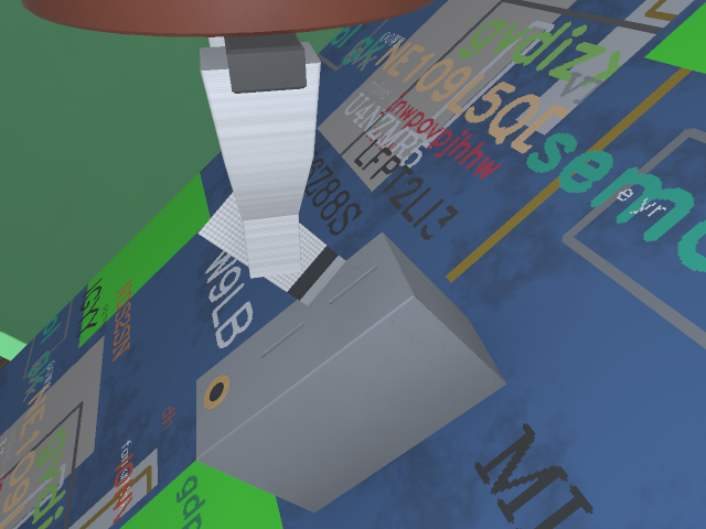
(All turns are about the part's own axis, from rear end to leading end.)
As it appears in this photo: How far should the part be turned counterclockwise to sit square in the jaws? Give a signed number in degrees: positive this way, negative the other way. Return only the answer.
-17
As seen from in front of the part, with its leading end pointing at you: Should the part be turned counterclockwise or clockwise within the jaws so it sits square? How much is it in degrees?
counterclockwise, 17°
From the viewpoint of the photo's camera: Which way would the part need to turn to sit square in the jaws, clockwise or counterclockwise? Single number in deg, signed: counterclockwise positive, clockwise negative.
-17
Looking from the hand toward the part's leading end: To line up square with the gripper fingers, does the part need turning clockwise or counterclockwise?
clockwise
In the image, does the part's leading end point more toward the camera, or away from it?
away
